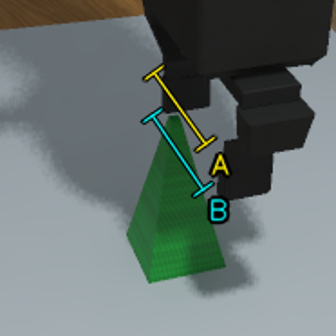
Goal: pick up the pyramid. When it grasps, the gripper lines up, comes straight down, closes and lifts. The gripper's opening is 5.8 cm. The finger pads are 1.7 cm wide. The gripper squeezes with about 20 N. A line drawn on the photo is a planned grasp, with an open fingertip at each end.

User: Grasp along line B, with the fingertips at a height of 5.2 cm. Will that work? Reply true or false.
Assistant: true
